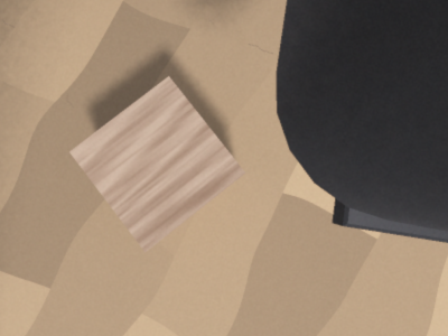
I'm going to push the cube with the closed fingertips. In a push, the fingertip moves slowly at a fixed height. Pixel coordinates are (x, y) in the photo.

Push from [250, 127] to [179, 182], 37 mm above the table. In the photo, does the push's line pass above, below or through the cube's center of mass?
Below it

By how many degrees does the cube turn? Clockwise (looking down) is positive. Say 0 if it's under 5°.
46
